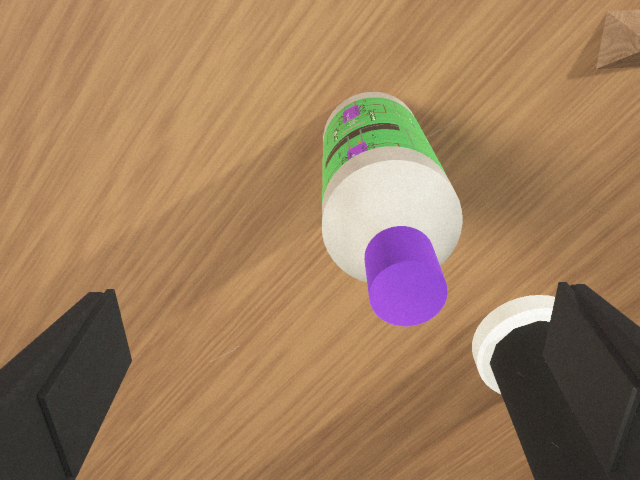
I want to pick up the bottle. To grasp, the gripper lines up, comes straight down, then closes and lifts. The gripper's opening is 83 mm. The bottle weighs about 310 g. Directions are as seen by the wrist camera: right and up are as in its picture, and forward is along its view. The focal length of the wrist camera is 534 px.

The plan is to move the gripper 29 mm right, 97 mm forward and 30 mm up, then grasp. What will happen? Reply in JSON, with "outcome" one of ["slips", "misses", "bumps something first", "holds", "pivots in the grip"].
{"outcome": "slips"}

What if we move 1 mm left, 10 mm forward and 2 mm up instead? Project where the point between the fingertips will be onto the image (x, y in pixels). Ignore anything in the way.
[330, 306]
